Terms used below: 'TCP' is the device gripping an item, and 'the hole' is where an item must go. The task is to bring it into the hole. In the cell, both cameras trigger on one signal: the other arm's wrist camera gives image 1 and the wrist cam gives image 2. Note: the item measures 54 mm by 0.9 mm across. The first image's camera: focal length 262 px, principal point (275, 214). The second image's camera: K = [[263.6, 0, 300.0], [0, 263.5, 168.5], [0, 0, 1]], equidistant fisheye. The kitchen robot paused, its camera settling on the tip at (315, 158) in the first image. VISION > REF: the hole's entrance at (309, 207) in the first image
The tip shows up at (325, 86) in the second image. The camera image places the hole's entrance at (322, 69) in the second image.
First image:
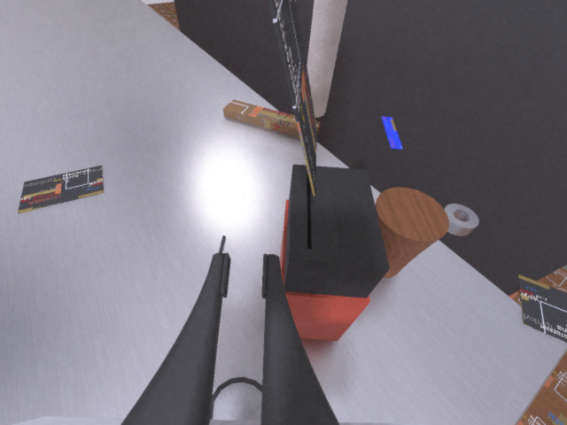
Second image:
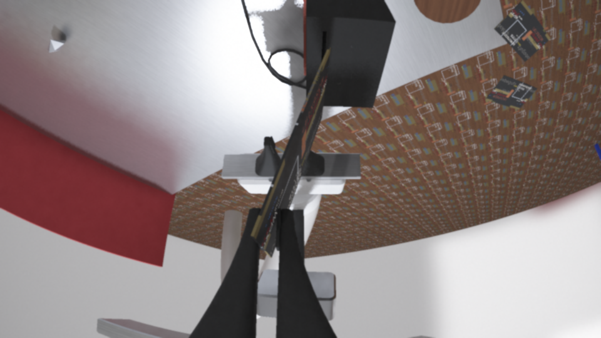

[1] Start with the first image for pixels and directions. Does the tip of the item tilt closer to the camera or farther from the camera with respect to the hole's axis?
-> Farther

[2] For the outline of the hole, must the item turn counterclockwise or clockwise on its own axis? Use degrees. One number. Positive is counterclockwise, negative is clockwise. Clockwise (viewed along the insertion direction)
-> 2

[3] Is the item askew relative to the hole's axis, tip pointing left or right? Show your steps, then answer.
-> Tip at (315, 158)
50 mm back along its center line: (296, 55)
If it were straight, that would be at (337, 48)
The difference has a component of 38.8 px left
At about 2.75 px/mm, that's 38.8 / 2.75 = 14.1 mm
Its back end leans asin(14.1 / 50) = 16° that way, so its tip points right
Answer: Right

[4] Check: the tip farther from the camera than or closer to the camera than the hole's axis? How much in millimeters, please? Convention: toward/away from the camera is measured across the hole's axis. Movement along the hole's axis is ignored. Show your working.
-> The first image: tip at (315, 158), hole at (309, 207)
The second image: tip at (325, 86), hole at (322, 69)
Let g be the gap along the axis, d the offset away from the first image's camera, and s the offset to the right in the first image
s ≈ -1.7 mm
In the first image it looks 24.8 mm out along the axis: 0.67 g + 0.74 d + 0.01 s = 24.8
In the second image it looks 9.3 mm out along the axis: 0.63 g - 0.75 d + 0.19 s = 9.3
Solving: g = 26.6 mm, d = 9.5 mm
Answer: 9.5 mm farther
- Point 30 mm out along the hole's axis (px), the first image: (317, 165)
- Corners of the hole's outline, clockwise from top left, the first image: (306, 174), (310, 174), (311, 248), (307, 248)
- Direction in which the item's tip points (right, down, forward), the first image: [0.26, 0.59, 0.76]
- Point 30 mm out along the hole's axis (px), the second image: (324, 104)
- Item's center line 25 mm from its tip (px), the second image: (311, 123)
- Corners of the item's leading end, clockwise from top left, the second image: (328, 48), (330, 48), (322, 116), (320, 115)
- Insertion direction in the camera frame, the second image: [0.02, -0.87, 0.49]
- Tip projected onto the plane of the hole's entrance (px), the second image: (323, 56)
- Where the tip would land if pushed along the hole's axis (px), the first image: (308, 194)
